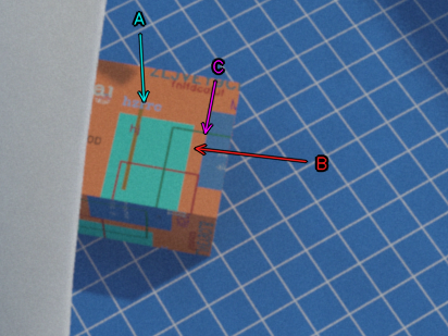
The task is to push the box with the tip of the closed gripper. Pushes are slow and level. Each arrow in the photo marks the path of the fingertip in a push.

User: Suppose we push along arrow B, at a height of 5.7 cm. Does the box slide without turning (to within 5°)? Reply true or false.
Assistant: true
